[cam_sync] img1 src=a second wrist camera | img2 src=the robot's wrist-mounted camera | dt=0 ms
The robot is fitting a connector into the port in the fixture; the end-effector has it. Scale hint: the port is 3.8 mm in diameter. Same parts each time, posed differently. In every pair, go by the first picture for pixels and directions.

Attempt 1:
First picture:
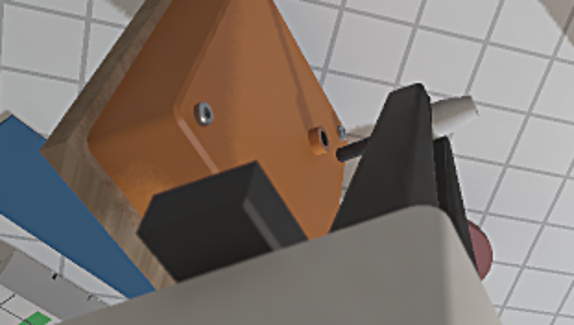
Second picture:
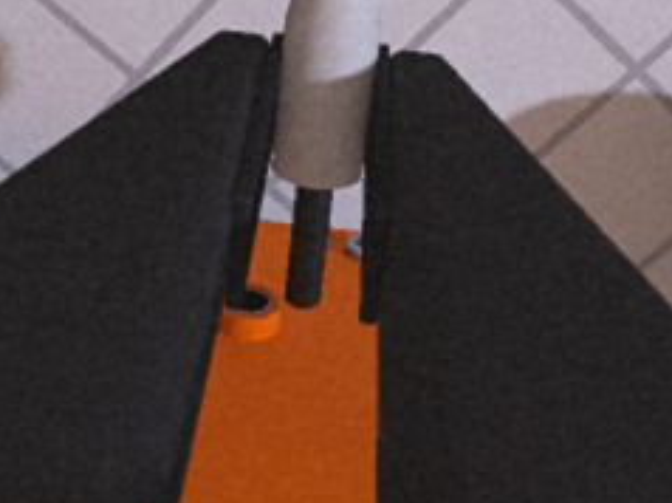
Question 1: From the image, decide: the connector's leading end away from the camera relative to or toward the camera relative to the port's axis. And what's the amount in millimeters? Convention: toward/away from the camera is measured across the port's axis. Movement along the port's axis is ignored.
away, 1.9 mm
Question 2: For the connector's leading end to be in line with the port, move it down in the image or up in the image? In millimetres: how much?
up, 5.0 mm
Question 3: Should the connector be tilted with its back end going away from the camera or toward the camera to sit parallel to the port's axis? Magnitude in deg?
toward, 2°
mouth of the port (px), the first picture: (324, 138)

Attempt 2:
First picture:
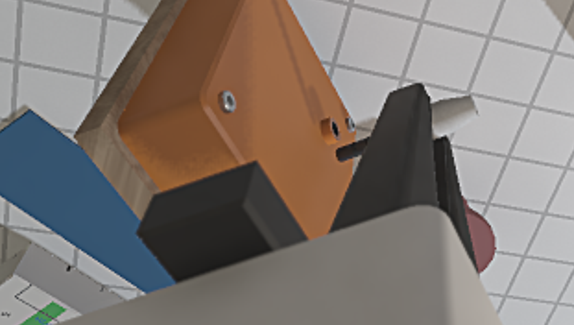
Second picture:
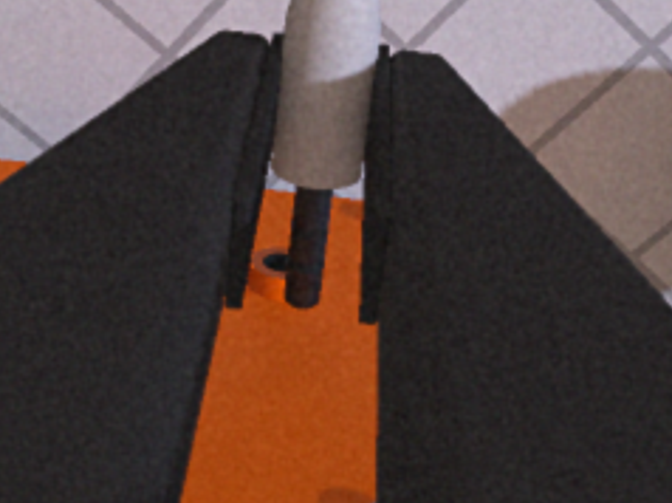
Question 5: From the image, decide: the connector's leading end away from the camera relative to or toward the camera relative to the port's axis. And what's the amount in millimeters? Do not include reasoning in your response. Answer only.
toward, 4.6 mm
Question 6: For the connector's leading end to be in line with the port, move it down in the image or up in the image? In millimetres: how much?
up, 6.3 mm
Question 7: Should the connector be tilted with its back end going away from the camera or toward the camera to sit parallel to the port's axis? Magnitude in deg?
toward, 2°
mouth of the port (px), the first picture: (335, 129)

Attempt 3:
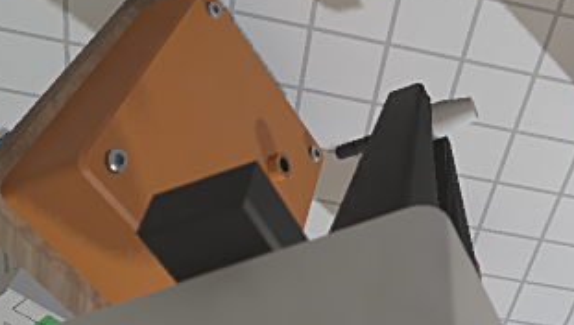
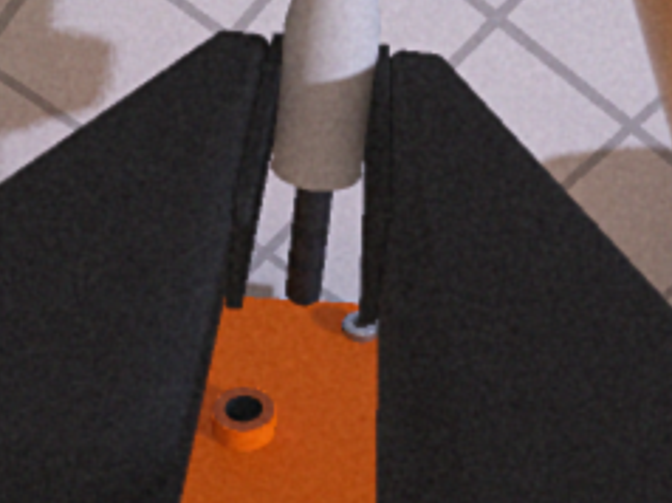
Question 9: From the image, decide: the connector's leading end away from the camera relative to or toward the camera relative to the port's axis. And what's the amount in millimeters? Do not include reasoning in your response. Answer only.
away, 6.9 mm
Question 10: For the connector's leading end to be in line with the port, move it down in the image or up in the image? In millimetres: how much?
up, 1.4 mm
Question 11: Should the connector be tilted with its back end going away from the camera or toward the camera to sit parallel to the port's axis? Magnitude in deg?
toward, 7°
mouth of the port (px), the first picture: (284, 164)

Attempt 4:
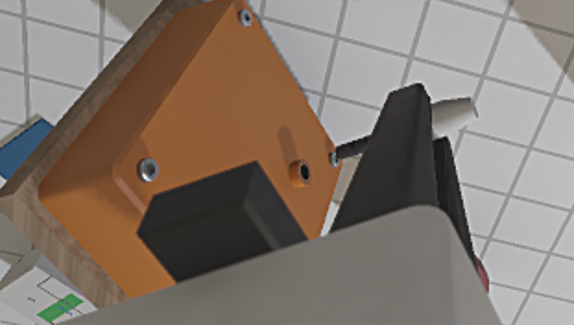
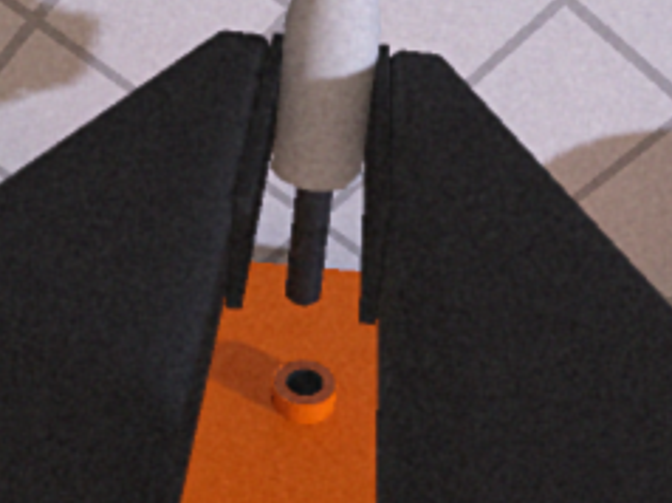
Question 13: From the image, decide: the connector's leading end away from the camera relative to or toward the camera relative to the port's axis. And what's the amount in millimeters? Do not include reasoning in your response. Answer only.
away, 1.5 mm
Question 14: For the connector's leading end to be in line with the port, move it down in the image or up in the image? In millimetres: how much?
down, 2.3 mm
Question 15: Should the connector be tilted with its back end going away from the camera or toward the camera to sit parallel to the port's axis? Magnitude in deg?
toward, 8°
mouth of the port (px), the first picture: (304, 172)

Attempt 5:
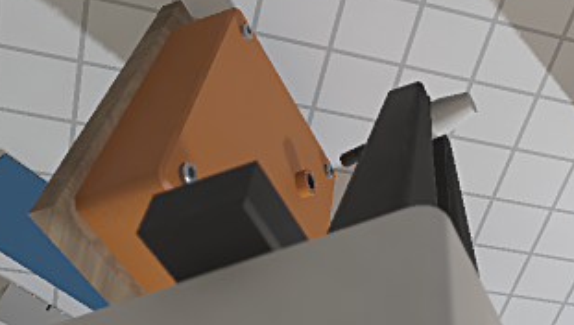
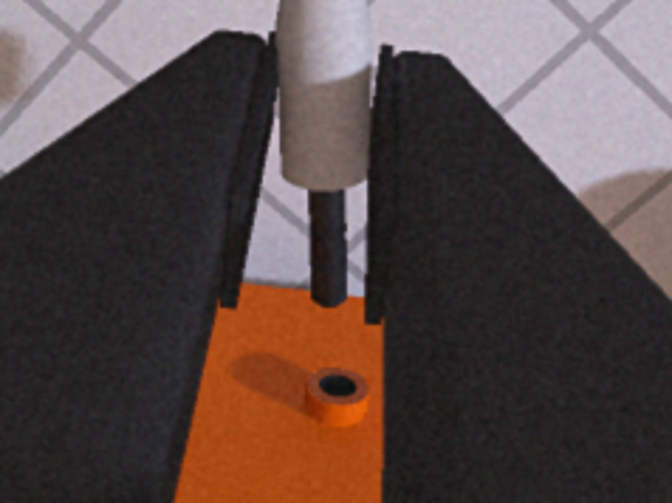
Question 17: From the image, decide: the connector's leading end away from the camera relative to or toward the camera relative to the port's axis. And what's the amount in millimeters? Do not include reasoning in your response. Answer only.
toward, 0.3 mm
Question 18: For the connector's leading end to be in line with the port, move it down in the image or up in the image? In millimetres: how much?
down, 2.1 mm
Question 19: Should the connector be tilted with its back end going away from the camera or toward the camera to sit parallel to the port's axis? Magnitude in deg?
away, 4°
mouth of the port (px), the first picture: (310, 181)
